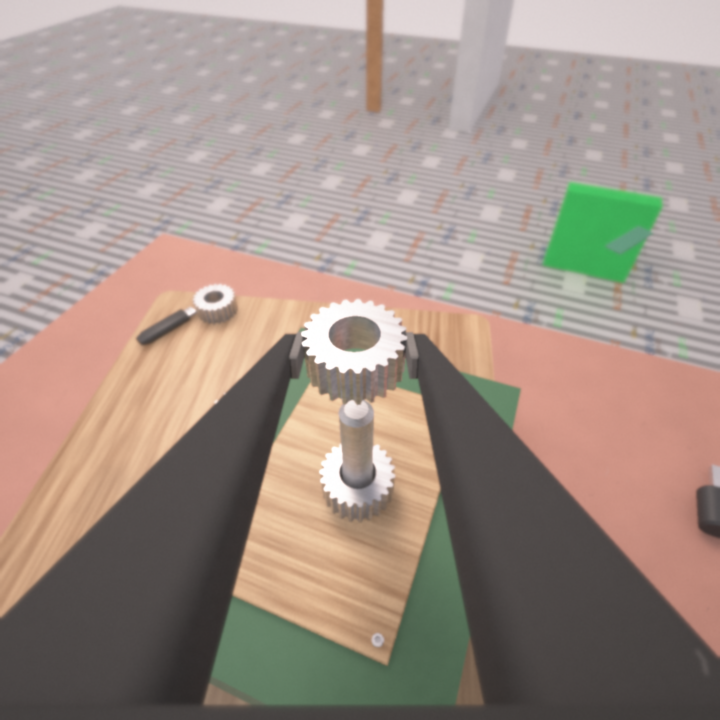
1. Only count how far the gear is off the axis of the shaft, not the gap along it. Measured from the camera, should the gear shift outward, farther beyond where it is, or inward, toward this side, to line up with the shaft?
Inward
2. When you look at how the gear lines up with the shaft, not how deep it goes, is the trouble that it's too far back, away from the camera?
Yes
